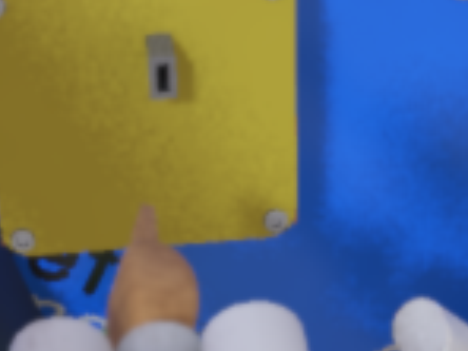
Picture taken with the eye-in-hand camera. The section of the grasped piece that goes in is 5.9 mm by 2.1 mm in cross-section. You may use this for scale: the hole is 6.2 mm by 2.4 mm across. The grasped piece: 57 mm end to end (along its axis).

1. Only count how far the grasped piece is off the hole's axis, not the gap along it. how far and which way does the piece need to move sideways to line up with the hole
6.3 mm right
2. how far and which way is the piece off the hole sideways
6.3 mm left
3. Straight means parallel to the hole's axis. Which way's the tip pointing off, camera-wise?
Toward the camera.
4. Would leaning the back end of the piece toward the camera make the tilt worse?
No
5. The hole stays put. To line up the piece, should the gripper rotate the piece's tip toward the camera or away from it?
Rotate the tip 3° away from the camera.
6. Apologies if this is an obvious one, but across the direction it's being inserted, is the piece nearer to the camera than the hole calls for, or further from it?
nearer
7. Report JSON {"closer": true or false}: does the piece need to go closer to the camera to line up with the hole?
{"closer": false}
